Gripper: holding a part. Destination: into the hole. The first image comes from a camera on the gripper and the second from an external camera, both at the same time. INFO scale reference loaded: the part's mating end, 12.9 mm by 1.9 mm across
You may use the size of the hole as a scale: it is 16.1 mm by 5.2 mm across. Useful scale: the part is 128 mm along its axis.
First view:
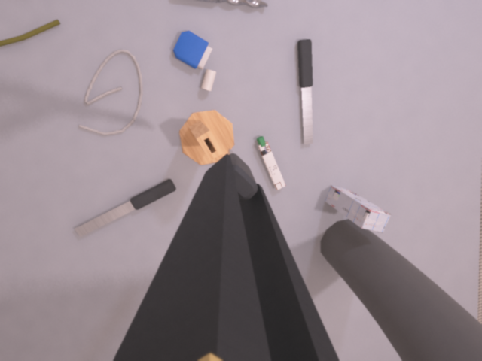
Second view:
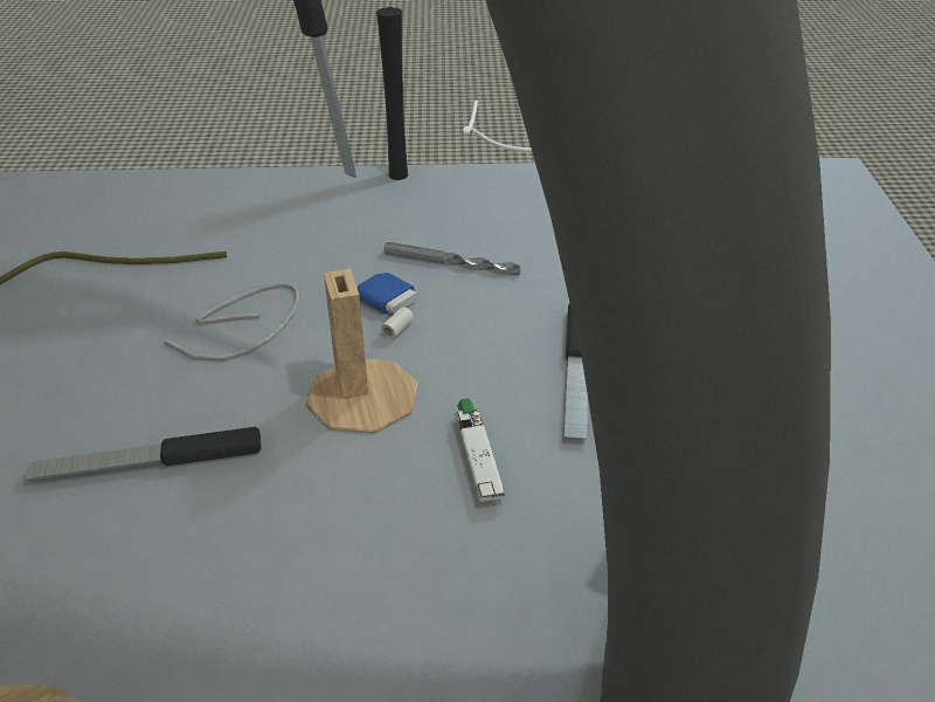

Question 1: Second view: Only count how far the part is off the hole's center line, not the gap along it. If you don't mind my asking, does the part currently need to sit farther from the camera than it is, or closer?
closer
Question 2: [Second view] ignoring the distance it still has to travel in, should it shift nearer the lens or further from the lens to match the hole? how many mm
nearer the lens, 2.5 mm
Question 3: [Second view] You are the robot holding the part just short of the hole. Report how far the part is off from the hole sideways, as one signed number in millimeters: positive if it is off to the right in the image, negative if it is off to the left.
+11.2 mm
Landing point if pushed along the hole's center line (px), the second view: (360, 279)
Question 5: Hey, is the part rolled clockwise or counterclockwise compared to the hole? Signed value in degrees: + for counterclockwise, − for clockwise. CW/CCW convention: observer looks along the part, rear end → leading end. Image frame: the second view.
+16
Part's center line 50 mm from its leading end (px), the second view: (327, 81)
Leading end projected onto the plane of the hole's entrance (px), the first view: (219, 139)
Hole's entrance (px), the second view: (341, 283)
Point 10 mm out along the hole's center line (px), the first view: (211, 148)
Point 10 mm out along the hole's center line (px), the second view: (339, 268)
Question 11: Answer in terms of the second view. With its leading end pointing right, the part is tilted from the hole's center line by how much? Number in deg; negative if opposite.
+8
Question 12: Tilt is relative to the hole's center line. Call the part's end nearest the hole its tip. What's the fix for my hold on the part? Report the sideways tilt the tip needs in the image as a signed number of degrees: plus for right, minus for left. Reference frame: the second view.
-8°
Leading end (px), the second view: (350, 175)
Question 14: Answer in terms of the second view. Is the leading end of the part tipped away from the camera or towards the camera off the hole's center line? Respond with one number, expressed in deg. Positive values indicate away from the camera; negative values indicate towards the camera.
-12
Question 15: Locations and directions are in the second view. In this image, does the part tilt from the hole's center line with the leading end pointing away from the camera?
No
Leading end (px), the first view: (234, 154)
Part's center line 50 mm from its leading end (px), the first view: (235, 161)
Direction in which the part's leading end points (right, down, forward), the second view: [0.18, 0.86, 0.47]
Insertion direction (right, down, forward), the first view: [-0.25, -0.30, 0.92]
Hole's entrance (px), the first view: (210, 145)
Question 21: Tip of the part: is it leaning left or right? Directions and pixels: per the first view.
Right.
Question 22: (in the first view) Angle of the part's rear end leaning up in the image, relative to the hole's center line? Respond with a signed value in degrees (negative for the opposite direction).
+8
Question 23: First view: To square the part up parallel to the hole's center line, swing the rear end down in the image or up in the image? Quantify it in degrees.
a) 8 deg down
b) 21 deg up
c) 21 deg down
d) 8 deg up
a
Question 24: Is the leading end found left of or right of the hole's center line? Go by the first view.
Right
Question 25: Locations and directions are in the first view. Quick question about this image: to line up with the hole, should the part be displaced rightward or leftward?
It should be displaced leftward.
